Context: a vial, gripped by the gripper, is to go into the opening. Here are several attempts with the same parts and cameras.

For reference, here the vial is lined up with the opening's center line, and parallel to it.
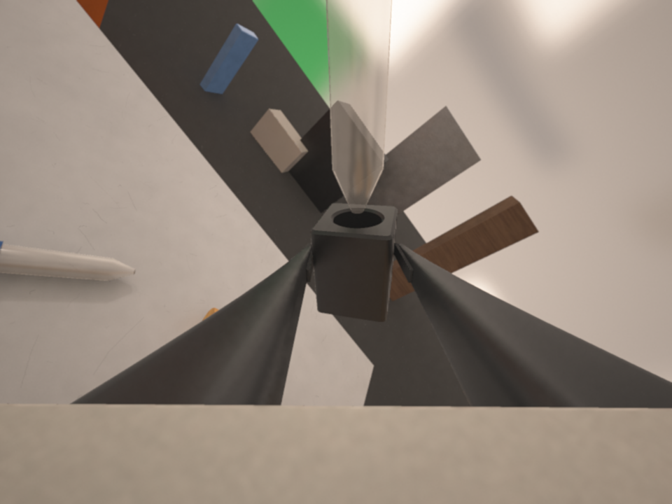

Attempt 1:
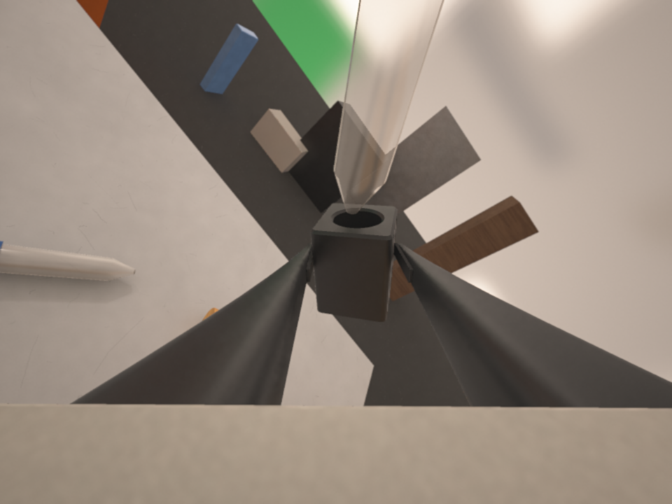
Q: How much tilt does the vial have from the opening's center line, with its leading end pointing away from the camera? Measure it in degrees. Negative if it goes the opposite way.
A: +18
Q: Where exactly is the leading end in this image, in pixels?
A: (351, 210)
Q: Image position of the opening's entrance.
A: (357, 217)
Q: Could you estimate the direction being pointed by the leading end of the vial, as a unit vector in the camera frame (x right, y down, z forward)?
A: [-0.14, 0.66, 0.74]
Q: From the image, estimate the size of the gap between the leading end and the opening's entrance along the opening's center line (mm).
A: 4 mm

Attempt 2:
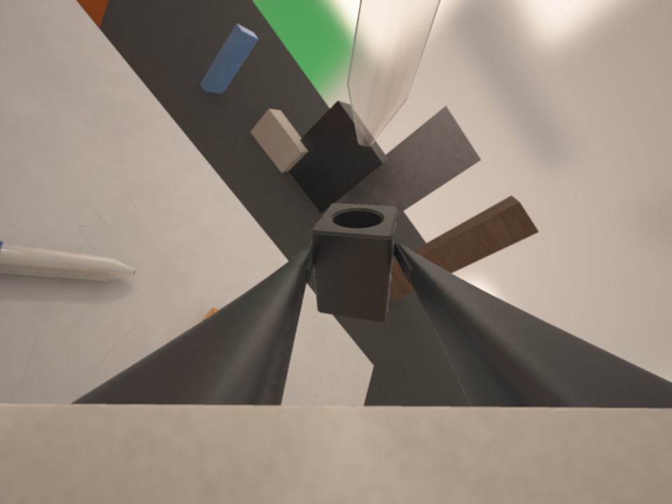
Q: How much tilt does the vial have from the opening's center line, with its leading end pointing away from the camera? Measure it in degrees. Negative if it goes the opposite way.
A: +19
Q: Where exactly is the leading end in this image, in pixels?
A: (364, 143)
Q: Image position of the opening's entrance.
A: (357, 217)
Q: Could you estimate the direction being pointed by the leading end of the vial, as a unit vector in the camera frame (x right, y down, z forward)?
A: [-0.15, 0.64, 0.75]
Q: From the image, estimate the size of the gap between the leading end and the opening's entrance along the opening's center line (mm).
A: 29 mm

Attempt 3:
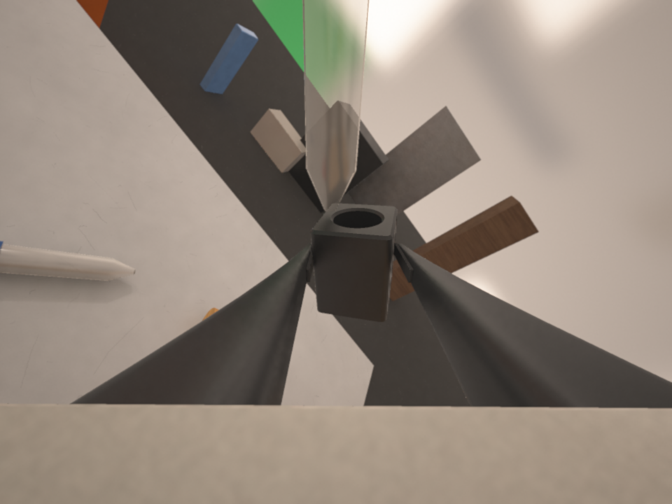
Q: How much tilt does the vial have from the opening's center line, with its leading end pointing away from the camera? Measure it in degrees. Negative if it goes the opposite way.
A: +4
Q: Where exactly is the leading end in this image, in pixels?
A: (330, 209)
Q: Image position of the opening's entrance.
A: (357, 217)
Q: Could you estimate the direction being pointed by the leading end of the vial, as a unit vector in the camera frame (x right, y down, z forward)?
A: [-0.04, 0.83, 0.55]
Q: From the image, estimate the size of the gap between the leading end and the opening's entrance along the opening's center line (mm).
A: 3 mm

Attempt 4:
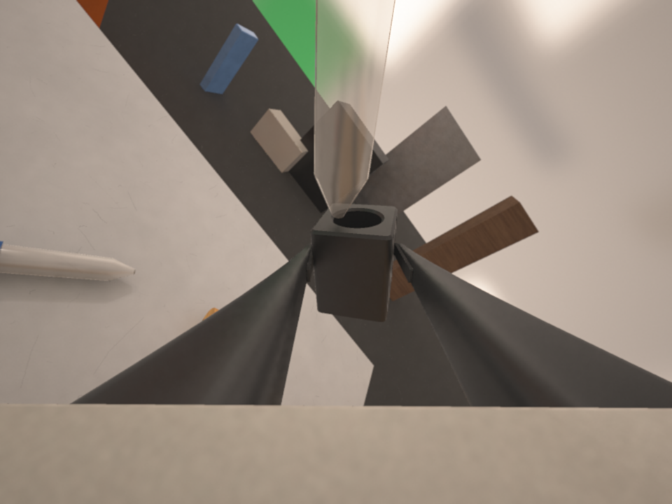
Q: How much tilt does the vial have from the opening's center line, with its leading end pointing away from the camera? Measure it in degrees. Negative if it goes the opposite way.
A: +12
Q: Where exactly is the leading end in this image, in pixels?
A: (337, 214)
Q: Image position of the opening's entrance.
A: (357, 217)
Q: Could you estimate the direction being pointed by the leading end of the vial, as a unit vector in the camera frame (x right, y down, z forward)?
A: [-0.06, 0.74, 0.66]
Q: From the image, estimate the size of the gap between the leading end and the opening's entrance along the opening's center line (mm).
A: 3 mm

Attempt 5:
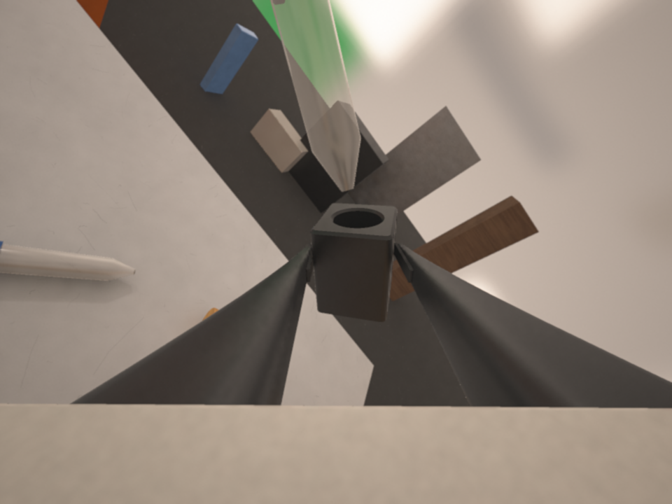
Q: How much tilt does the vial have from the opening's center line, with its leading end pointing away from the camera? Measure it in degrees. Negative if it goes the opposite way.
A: -14
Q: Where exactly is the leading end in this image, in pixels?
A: (347, 189)
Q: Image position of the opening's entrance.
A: (357, 217)
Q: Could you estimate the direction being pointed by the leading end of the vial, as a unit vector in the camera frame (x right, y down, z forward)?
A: [0.26, 0.93, 0.25]
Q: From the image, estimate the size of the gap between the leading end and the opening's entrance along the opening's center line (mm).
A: 11 mm

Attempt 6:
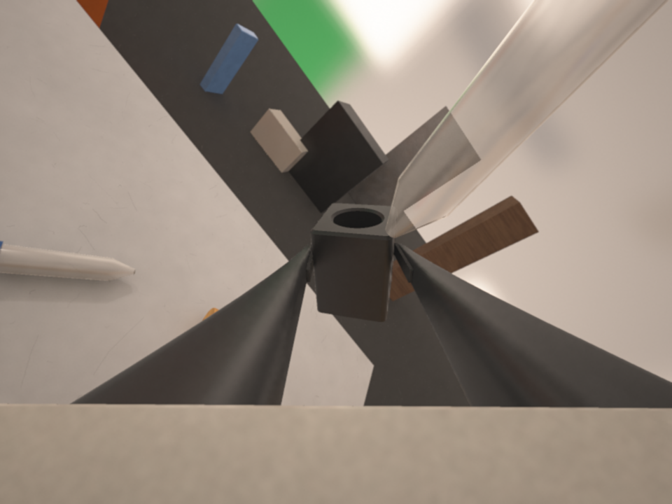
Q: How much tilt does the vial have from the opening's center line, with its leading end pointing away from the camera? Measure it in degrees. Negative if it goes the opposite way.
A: +12
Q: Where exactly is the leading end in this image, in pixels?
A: (391, 232)
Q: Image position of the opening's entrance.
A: (357, 217)
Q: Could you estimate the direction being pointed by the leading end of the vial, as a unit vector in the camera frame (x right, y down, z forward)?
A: [-0.46, 0.62, 0.64]
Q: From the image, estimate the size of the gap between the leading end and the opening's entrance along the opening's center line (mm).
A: 1 mm

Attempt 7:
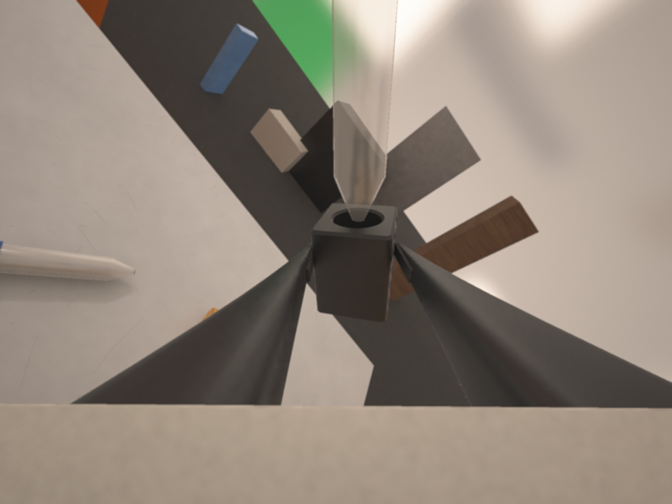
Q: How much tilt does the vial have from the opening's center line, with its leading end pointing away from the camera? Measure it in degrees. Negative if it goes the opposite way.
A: -3
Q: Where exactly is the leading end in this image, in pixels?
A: (358, 219)
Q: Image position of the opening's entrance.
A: (357, 217)
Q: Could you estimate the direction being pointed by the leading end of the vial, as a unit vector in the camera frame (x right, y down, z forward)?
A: [0.01, 0.89, 0.45]
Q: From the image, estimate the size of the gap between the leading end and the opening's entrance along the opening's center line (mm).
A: 0 mm
